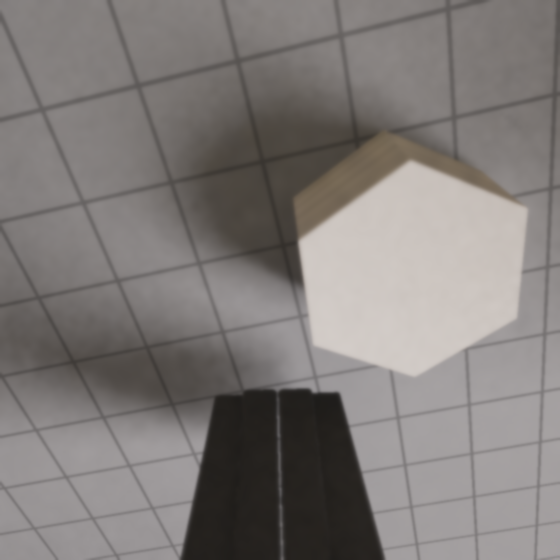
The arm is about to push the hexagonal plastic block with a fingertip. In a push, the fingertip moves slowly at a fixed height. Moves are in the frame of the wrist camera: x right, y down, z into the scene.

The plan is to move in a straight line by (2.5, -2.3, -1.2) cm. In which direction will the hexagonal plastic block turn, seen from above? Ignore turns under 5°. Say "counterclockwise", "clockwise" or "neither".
counterclockwise

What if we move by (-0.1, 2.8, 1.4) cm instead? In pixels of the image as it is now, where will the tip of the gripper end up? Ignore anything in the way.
(274, 540)

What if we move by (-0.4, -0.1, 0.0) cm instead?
(256, 427)

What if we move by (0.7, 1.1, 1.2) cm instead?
(313, 466)
